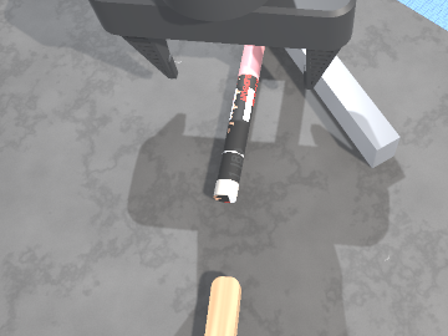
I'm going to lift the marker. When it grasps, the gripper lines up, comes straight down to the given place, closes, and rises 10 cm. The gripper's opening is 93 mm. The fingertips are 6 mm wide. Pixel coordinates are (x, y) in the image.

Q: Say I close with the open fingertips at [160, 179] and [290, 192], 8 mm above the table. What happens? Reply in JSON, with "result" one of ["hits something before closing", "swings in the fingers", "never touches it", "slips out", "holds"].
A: {"result": "holds"}
